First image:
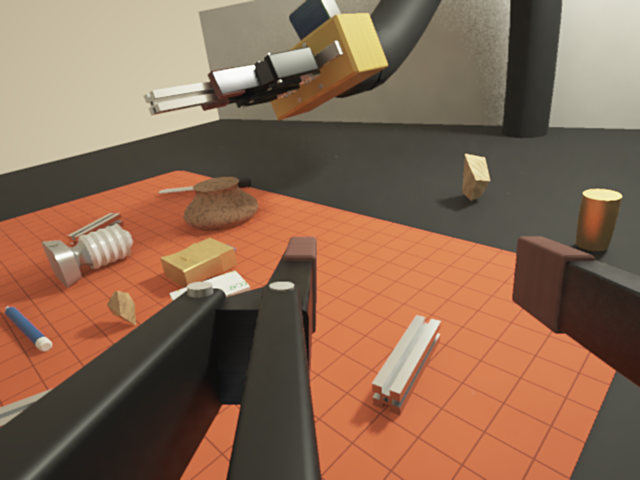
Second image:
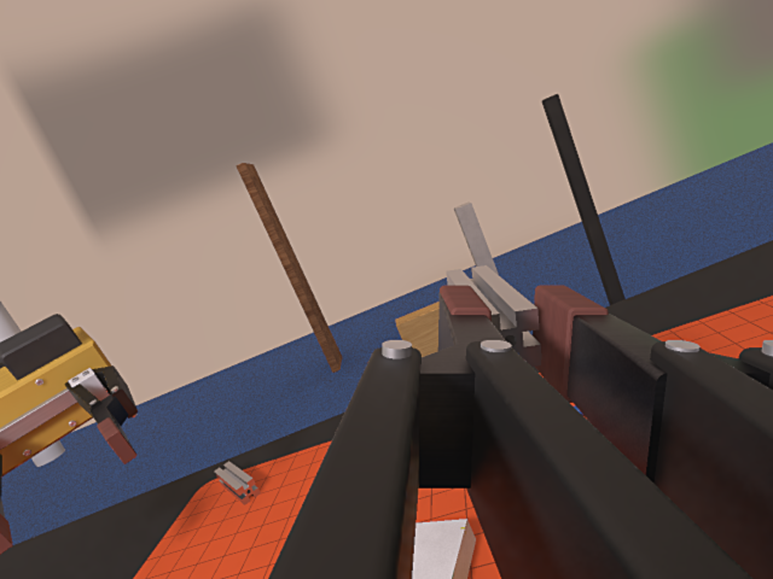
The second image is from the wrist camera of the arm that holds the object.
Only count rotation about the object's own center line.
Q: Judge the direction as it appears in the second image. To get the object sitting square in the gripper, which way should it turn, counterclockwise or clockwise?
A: clockwise

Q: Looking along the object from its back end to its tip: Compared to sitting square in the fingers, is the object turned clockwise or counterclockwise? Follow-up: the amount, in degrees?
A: counterclockwise, 8 deg

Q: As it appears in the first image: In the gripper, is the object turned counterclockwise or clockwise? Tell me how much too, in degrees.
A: clockwise, 8 deg

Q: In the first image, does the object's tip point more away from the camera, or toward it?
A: toward
